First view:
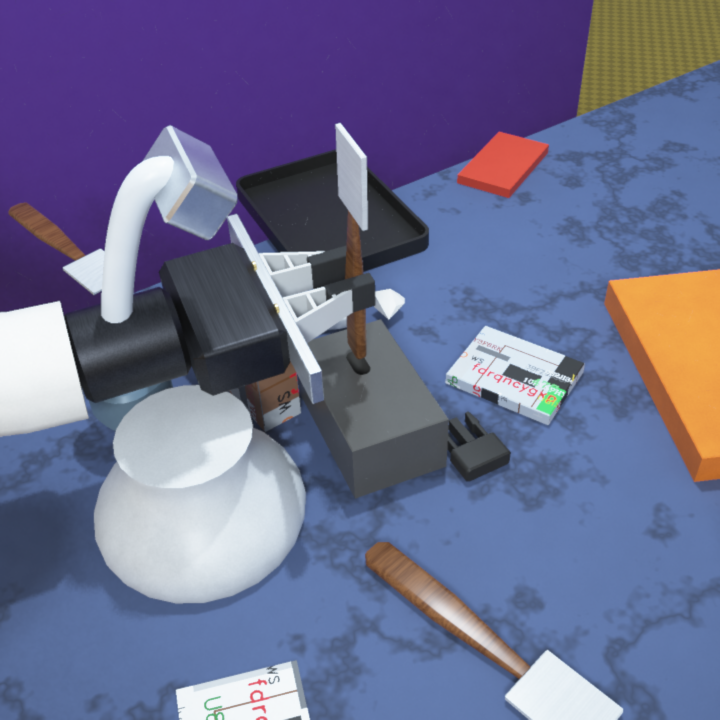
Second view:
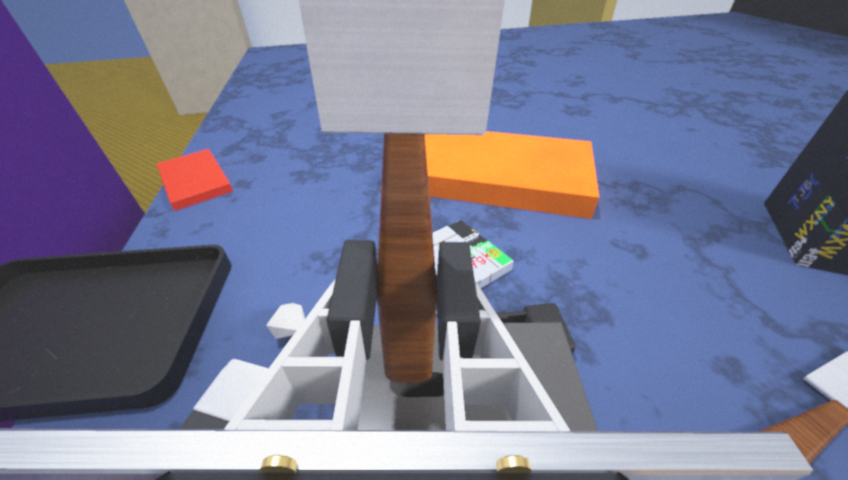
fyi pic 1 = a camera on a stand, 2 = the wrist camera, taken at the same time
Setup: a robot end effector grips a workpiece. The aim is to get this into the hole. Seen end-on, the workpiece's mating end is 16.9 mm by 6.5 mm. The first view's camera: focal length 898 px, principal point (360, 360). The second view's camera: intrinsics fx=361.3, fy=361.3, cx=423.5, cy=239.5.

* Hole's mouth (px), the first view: (358, 362)
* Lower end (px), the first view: (357, 353)
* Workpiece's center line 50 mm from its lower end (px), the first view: (355, 283)
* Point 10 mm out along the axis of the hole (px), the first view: (357, 349)
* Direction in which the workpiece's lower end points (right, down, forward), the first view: [0.02, 0.70, 0.71]
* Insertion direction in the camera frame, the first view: [0.03, 0.73, 0.68]
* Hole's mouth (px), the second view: (422, 384)
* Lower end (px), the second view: (408, 377)
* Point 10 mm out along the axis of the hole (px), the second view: (422, 370)
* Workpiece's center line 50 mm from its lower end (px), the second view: (406, 286)
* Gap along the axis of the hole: 2.3 mm
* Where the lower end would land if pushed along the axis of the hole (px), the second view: (408, 380)
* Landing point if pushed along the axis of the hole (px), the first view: (357, 356)
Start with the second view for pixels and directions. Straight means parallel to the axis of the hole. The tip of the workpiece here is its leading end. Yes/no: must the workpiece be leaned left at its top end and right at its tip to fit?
yes
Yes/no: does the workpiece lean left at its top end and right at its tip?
no
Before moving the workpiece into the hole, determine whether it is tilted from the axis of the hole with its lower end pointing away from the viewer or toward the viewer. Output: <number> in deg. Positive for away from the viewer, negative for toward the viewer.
1
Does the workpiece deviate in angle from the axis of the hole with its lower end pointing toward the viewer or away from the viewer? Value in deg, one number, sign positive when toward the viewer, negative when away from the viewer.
-1
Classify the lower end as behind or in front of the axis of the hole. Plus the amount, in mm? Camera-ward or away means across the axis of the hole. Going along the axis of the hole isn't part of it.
Behind, 2.0 mm
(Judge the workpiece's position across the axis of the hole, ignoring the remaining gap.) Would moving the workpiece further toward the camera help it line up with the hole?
Yes
